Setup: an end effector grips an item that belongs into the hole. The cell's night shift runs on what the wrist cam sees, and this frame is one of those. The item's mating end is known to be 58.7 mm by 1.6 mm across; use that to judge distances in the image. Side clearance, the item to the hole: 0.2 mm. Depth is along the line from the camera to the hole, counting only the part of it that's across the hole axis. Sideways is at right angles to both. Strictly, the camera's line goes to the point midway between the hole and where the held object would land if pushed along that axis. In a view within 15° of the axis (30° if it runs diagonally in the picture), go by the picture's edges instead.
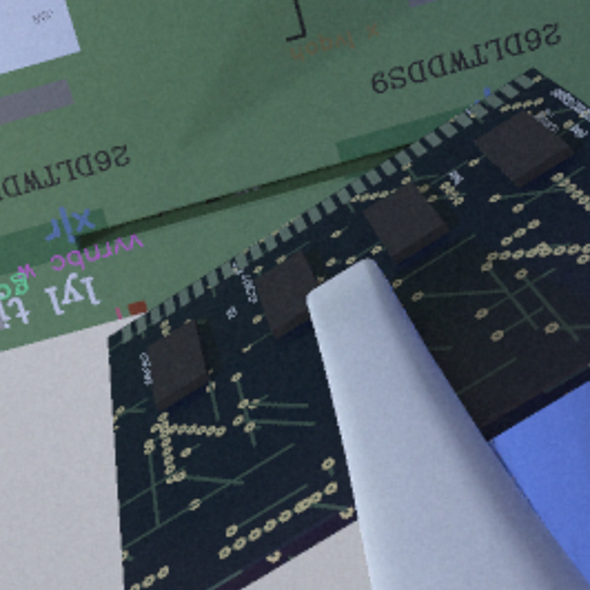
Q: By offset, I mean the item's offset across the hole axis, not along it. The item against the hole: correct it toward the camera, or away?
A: away
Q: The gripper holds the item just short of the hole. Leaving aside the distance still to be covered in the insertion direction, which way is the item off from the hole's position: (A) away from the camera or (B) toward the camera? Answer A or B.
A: B
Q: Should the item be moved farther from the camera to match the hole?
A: Yes
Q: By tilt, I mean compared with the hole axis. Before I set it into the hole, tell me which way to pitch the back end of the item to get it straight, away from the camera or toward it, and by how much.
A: Away from the camera by 2°
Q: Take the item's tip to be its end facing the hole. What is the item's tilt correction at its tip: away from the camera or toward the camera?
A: The tip needs 2° toward the camera.
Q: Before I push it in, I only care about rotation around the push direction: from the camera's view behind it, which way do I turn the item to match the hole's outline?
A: Clockwise
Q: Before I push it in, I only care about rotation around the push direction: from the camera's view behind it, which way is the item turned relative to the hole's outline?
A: Counterclockwise
